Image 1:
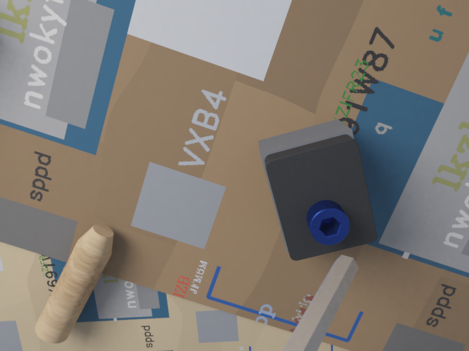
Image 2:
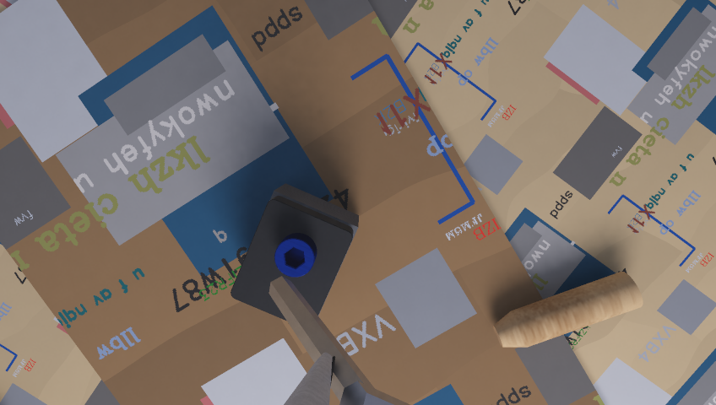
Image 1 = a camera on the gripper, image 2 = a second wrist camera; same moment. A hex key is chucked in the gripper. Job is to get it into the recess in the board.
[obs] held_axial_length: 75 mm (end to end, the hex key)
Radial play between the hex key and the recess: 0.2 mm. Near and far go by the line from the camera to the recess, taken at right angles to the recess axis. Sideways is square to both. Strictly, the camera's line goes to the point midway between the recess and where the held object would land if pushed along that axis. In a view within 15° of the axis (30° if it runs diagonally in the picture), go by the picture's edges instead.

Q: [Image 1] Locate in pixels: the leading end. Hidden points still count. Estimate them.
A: (347, 264)
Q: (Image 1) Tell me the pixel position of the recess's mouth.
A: (330, 227)
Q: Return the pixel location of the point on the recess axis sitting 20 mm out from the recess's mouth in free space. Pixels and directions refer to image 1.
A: (338, 244)
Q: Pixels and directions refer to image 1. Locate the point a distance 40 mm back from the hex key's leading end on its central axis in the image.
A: (310, 331)
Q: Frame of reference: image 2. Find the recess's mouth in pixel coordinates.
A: (294, 258)
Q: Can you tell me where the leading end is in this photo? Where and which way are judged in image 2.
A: (279, 286)
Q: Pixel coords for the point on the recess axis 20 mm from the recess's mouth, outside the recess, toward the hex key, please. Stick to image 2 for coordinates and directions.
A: (287, 270)
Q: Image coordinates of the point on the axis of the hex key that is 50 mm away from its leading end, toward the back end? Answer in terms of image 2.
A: (333, 361)
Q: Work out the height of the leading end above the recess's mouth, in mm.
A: 39.2 mm
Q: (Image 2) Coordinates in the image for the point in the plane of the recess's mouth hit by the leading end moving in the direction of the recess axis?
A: (294, 259)
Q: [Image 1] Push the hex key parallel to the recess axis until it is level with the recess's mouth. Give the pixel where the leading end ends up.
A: (329, 226)
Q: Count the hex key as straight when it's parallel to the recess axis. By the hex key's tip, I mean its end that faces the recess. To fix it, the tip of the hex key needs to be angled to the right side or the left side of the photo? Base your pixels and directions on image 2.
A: It needs to be angled to the right side.
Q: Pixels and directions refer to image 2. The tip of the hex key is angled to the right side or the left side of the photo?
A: It is angled to the left side.
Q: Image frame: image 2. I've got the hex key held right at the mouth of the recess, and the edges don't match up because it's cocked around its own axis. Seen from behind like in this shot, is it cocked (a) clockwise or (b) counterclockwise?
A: a
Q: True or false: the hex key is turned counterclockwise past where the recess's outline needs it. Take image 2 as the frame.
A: False
